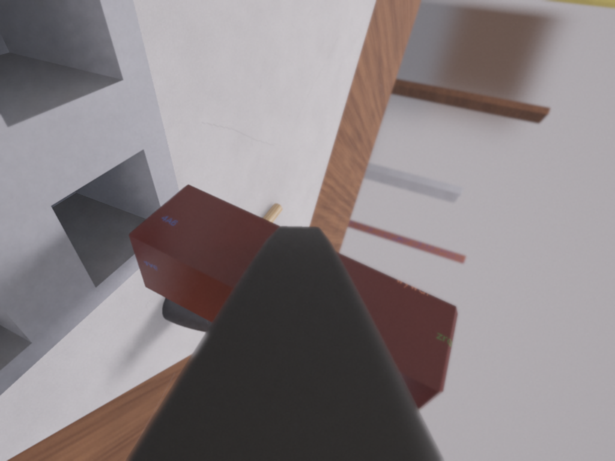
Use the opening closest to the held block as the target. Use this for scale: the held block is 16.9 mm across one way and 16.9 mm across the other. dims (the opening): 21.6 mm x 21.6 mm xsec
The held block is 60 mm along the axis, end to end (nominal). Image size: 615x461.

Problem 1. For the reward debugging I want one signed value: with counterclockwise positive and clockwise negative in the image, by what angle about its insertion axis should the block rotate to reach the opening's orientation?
-3°
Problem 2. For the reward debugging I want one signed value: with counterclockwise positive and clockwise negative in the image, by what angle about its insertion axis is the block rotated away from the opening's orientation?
3°
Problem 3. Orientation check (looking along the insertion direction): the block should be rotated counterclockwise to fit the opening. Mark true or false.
False
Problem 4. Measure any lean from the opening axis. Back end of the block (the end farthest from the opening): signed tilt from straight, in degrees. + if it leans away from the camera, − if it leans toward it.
7°
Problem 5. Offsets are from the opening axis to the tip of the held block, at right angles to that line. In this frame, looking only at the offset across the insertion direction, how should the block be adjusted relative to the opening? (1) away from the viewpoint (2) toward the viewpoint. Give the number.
2
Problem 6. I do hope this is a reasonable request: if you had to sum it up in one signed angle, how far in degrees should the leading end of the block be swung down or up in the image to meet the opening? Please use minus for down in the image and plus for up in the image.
-5°
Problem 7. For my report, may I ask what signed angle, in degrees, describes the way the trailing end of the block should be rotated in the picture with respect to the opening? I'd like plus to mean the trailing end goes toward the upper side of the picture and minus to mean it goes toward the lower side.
+5°
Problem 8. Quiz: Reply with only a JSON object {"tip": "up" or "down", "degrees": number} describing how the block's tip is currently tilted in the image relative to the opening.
{"tip": "up", "degrees": 5}
